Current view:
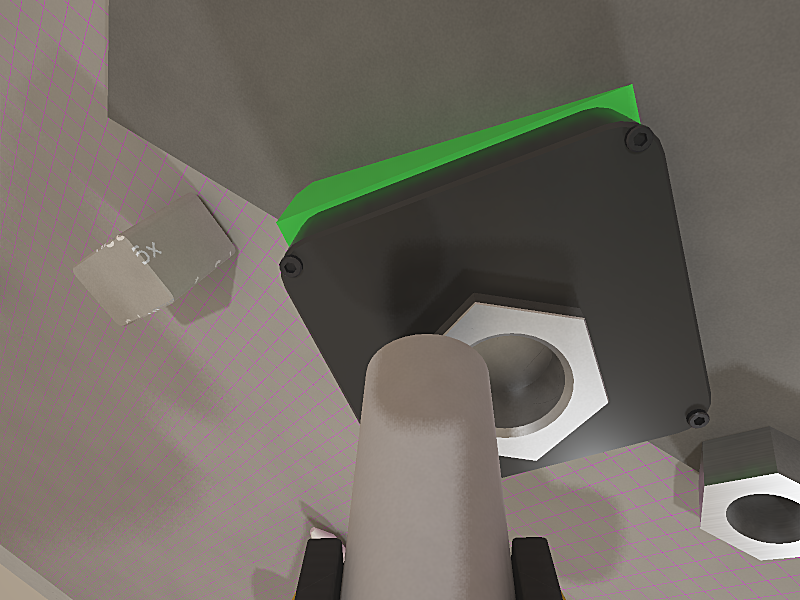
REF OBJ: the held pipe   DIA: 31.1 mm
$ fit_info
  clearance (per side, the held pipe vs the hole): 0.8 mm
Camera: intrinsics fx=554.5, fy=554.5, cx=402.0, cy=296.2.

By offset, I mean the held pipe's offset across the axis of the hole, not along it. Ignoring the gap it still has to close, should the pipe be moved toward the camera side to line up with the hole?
No
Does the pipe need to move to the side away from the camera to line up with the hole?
Yes
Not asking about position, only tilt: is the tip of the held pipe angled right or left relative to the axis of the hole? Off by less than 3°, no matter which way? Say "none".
none
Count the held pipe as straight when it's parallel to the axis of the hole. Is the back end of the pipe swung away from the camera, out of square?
Yes
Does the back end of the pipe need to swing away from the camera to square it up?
No
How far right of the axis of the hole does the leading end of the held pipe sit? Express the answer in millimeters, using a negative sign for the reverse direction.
-21
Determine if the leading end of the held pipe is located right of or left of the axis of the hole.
left
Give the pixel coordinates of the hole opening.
[508, 388]
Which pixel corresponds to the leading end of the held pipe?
[427, 379]
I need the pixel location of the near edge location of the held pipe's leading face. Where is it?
[419, 334]
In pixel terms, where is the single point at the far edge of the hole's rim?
[511, 432]
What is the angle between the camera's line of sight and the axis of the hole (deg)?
37
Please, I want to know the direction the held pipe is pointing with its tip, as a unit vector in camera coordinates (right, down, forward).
[0.03, -0.62, 0.78]
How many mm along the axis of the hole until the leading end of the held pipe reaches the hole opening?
14 mm
